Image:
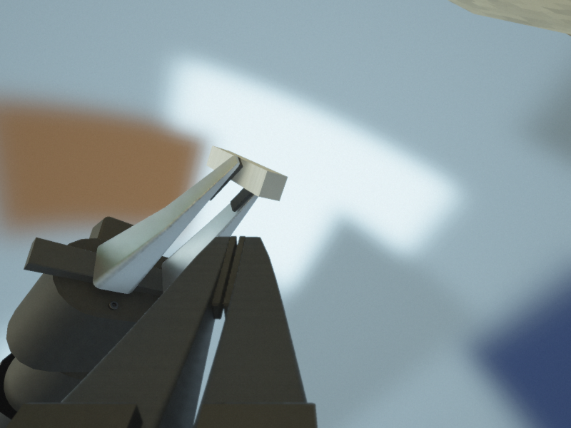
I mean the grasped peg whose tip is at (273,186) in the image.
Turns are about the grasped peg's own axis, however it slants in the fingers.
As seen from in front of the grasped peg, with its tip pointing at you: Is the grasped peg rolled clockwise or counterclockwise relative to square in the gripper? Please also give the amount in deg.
counterclockwise, 13.4°

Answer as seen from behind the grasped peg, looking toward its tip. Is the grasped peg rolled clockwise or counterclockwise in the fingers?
clockwise

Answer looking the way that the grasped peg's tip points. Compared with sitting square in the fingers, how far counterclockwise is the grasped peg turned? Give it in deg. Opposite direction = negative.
-13.4
